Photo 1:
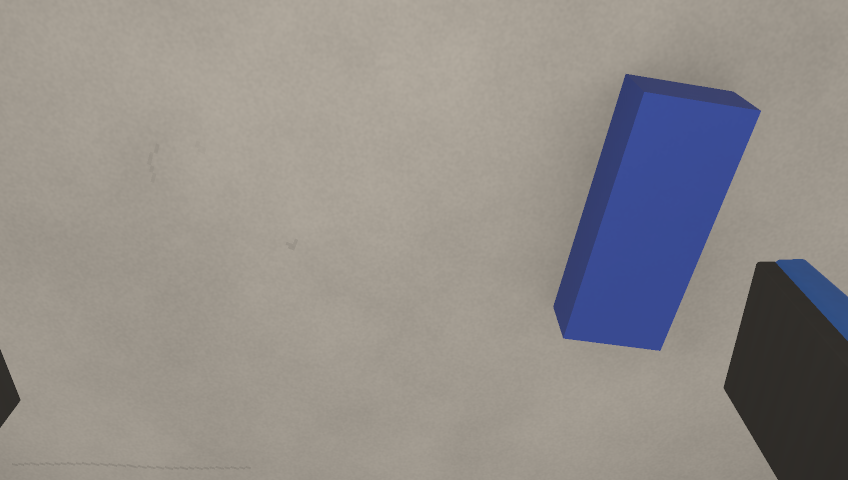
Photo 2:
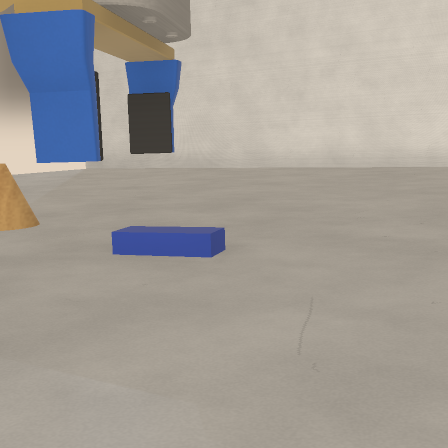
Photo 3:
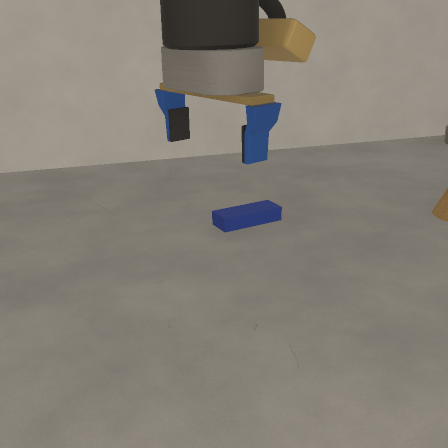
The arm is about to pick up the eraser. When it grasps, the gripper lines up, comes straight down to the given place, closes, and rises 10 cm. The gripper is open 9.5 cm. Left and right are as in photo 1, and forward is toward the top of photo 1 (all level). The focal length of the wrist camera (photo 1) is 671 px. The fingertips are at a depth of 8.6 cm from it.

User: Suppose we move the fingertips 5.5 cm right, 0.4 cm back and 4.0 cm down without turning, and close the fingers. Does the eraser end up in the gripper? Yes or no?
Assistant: Yes

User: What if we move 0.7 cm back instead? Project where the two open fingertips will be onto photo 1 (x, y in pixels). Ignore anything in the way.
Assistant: (14, 379) and (726, 367)

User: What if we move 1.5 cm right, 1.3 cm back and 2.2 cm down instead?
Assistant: (188, 321) and (755, 312)
